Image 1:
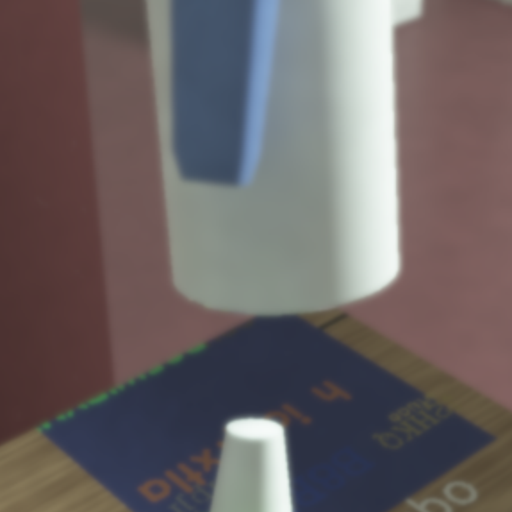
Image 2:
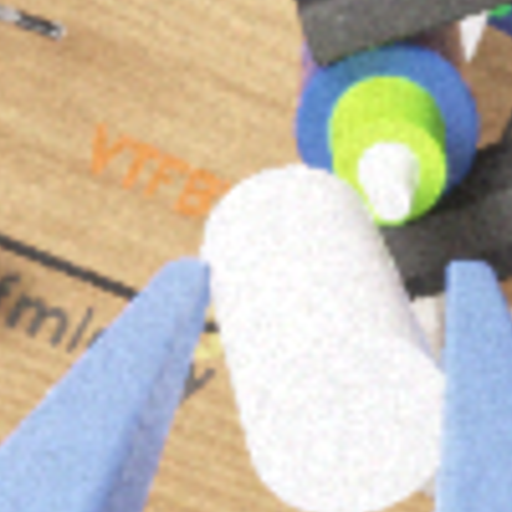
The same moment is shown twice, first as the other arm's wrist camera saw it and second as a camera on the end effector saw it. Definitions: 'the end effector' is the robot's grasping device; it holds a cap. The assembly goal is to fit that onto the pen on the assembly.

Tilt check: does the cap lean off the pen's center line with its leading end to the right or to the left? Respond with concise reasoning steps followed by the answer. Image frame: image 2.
Leading end at (290, 246)
30 mm back along its center line: (341, 394)
If it were straight, that would be at (281, 378)
The difference has a component of 59.7 px to the right
At about 11.77 px/mm, that's 59.7 / 11.77 = 5.1 mm
Its back end leans asin(5.1 / 30) = 10° that way, so its leading end points to the left
So: left
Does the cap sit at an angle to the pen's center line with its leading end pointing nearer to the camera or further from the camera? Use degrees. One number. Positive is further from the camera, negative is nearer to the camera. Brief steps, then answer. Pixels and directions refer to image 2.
Leading end at (290, 246)
30 mm back along its center line: (341, 394)
If it were straight, that would be at (281, 378)
The difference has a component of 18.5 px further from the camera
At about 10.6 px/mm, that's 18.5 / 10.6 = 1.7 mm
Its back end leans asin(1.7 / 30) = 3° that way, so its leading end points nearer to the camera
So: -3
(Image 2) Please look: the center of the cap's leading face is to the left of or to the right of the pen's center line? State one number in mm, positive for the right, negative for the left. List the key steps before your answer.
Leading end at (290, 246), pen at (391, 201)
Gap along the axis ≈ 9.1 mm
Pushed straight on, it lands at (292, 213)
Its miss has a component of 98.7 px to the left
Scale that way ≈ 9.76 px/mm
Offset = 98.7 / 9.76 = 10.1 mm
So: -10.1
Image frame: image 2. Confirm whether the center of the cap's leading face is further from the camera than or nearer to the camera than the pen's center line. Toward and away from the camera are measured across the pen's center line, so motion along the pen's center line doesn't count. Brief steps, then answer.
Image 2: leading end at (290, 246), pen at (391, 201)
Image 1: leading end at (285, 273), pen at (254, 428)
Let g be the gap along the axis, d the offset away from image 2's camera, and s the offset to the right in image 2
s ≈ -10.1 mm
In image 2 it looks 3.9 mm out along the axis: 0.35 g + 0.93 d + 0.06 s = 3.9
In image 1 it looks 11.9 mm out along the axis: 0.95 g + 0.1 d - 0.31 s = 11.9
Solving: g = 9.1 mm, d = 1.4 mm
So: further
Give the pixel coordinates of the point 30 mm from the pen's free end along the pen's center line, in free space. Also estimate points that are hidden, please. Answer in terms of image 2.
(398, 320)
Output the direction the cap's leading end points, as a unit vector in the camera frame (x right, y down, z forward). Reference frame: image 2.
[-0.24, -0.39, 0.89]
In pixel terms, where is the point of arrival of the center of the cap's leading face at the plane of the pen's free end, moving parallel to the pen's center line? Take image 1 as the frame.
(279, 387)
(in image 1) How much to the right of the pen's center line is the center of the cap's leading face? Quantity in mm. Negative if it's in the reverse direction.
1.7
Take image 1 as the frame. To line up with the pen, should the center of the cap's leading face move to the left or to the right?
left
